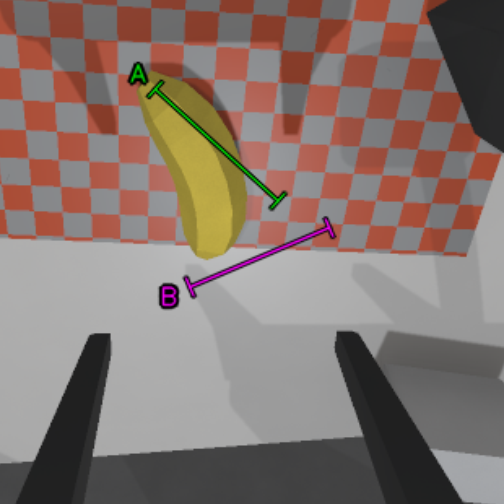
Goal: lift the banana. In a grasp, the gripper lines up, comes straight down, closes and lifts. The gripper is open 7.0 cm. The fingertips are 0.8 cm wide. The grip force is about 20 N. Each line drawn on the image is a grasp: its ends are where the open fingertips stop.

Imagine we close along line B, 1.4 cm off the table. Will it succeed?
No.
